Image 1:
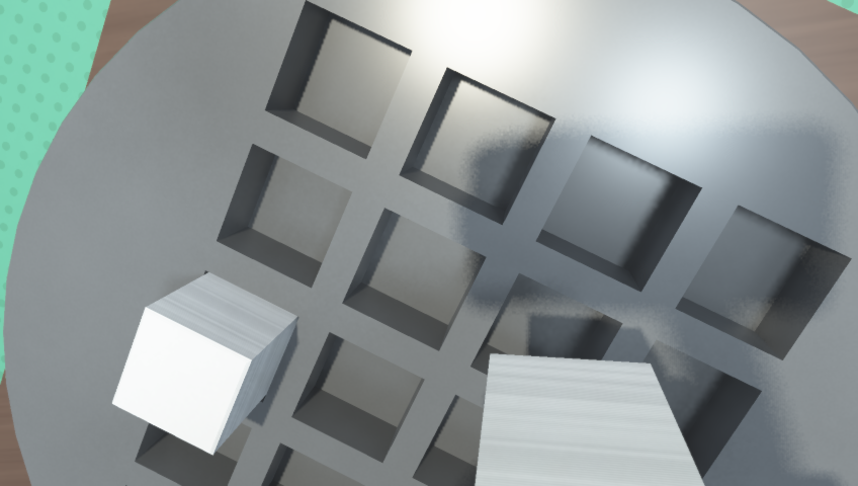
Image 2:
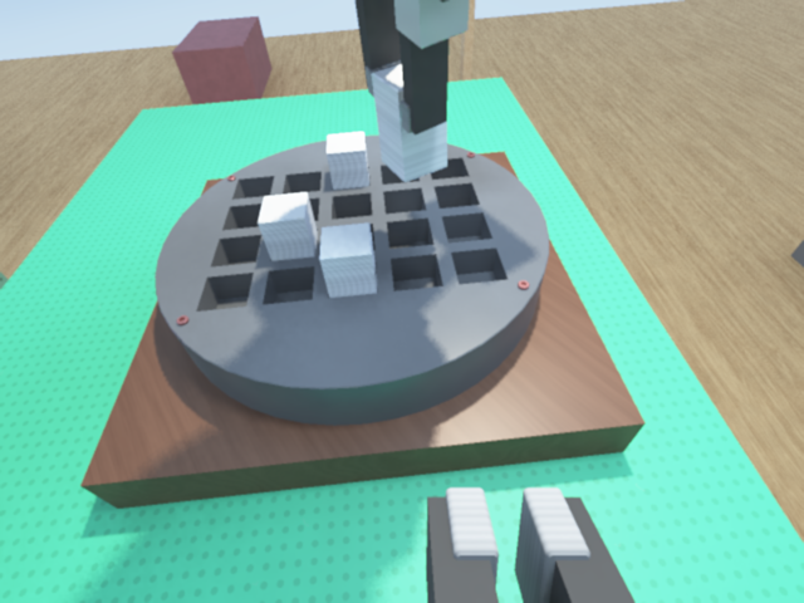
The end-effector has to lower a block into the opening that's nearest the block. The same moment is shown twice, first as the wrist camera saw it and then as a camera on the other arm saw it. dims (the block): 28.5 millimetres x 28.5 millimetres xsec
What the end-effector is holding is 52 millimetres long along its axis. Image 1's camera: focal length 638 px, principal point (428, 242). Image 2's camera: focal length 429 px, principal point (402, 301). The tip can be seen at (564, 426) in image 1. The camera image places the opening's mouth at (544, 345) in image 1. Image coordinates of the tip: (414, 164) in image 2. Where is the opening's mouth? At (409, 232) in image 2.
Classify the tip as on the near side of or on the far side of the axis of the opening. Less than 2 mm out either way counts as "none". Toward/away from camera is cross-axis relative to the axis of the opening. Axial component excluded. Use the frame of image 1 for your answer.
Near side
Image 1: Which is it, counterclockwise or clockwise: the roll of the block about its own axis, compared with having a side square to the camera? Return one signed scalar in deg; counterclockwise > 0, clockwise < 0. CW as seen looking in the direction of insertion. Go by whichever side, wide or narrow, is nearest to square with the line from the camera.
-9
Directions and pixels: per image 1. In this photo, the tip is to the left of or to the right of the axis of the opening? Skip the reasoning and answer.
Right
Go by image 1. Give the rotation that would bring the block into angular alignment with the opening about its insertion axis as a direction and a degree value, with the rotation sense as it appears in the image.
clockwise 24 deg
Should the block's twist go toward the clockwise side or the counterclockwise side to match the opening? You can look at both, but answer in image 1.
clockwise
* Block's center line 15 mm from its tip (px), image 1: (569, 474)
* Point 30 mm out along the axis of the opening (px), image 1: (547, 396)
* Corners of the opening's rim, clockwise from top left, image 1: (519, 272), (623, 323), (569, 415), (470, 366)
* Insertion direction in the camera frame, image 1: [0.15, -0.22, 0.96]
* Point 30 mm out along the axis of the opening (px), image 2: (407, 195)
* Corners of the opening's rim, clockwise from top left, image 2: (386, 222), (428, 217), (434, 244), (389, 249)
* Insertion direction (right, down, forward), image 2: [0.06, 0.68, 0.73]
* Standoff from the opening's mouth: 50.8 mm
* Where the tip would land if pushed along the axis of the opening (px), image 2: (416, 232)
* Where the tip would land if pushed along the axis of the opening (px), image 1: (553, 330)
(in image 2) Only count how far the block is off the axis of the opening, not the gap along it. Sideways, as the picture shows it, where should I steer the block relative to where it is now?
Further left
